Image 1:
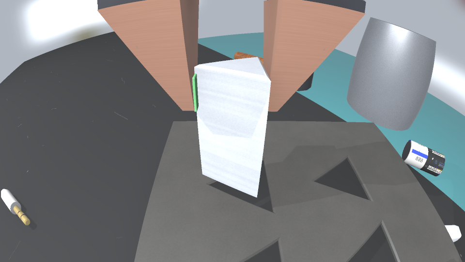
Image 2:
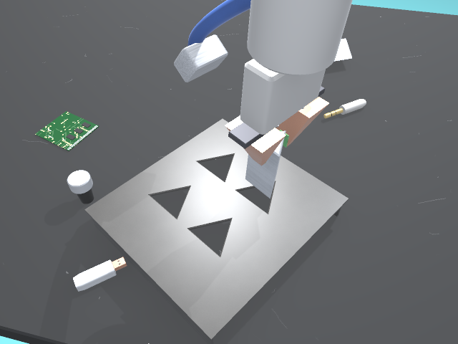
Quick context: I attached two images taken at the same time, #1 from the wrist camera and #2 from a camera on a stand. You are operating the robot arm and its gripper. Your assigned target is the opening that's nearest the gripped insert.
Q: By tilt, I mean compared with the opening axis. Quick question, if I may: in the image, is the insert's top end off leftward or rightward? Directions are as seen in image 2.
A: It is off 3° rightward.
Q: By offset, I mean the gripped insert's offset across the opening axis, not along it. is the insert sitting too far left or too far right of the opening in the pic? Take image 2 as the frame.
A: too far right
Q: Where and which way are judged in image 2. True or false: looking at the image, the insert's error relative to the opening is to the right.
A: True
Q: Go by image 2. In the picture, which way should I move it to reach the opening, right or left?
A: left
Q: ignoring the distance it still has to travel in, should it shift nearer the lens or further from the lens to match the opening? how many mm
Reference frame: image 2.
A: nearer the lens, 7 mm
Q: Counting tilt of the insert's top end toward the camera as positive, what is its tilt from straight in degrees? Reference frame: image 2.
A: 2°
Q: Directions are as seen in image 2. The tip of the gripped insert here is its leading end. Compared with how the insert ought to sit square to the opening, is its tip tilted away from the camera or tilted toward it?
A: Away from the camera
